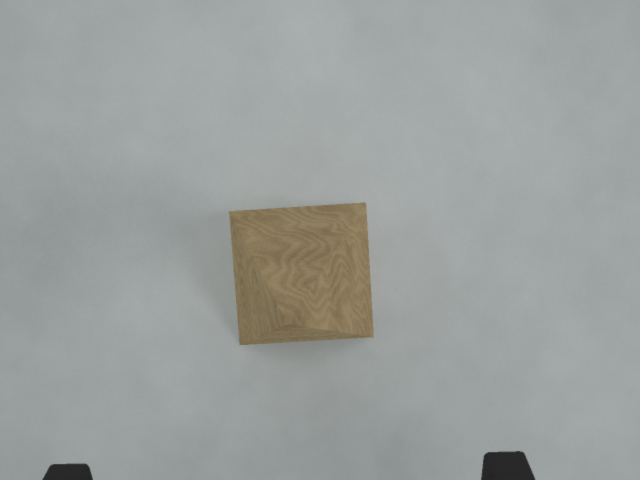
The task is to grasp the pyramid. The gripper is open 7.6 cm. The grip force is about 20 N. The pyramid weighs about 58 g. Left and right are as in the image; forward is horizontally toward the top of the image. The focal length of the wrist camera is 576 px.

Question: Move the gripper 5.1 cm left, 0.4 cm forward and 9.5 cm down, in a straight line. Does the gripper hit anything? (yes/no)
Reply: yes

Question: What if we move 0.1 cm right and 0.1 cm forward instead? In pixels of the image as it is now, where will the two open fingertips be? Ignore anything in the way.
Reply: (97, 475) and (484, 464)

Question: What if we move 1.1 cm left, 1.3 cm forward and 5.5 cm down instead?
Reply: (130, 340) and (391, 331)
